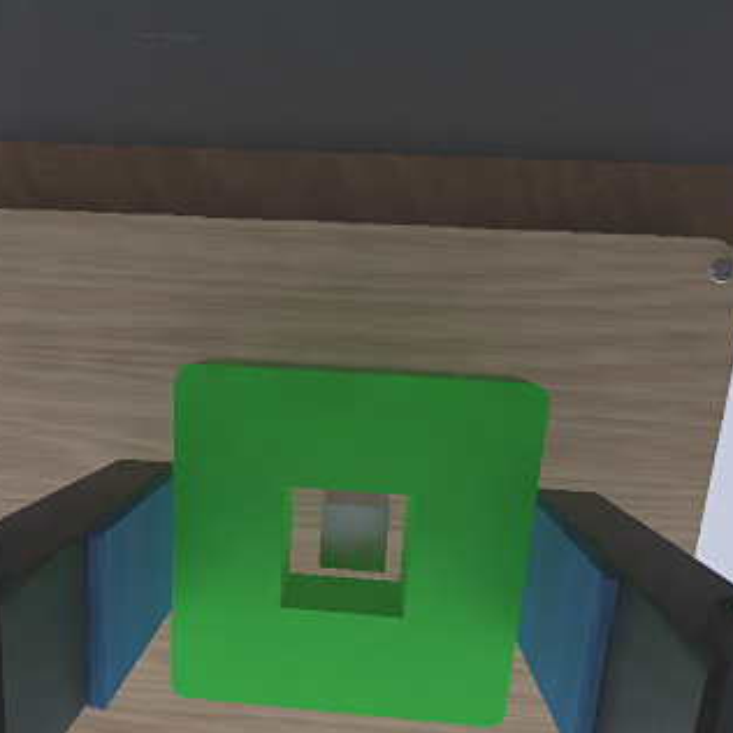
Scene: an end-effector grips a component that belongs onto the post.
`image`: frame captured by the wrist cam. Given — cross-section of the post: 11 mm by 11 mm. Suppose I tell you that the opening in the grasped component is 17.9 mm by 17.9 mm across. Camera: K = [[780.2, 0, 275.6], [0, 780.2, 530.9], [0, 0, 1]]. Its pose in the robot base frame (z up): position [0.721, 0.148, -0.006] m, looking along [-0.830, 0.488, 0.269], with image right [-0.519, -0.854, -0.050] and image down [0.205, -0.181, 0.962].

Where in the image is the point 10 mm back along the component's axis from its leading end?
(346, 541)
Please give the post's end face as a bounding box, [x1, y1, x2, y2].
[318, 503, 390, 572]
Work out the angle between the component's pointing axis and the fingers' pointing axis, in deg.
0 deg
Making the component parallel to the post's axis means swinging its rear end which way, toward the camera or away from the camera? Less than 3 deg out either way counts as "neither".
neither
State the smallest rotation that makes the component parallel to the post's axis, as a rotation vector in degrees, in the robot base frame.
[0, 0, 0]
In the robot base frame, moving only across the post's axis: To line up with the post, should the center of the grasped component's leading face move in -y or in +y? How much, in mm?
-y, 1 mm
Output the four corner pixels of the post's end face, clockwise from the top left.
(322, 503), (390, 508), (384, 572), (318, 567)
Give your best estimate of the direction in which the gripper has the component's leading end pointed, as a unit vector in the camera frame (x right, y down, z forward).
[0.11, -0.26, 0.96]
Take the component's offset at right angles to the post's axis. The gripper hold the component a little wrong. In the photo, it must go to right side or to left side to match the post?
Right side
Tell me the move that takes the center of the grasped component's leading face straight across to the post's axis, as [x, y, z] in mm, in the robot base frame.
[-0.5, -1.1, 3.0]
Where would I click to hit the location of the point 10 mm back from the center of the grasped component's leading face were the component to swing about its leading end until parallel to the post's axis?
(346, 541)
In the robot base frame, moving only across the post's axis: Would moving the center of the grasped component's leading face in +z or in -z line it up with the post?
+z
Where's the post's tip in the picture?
(353, 538)
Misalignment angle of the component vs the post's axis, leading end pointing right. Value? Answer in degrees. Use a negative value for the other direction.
0
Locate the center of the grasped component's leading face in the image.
(347, 524)
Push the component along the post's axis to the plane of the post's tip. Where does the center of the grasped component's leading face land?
(348, 520)
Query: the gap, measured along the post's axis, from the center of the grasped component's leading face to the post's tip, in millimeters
2 mm
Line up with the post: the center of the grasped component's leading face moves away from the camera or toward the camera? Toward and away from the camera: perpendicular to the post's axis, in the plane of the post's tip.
away
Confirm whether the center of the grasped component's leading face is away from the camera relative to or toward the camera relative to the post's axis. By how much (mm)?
toward, 3 mm
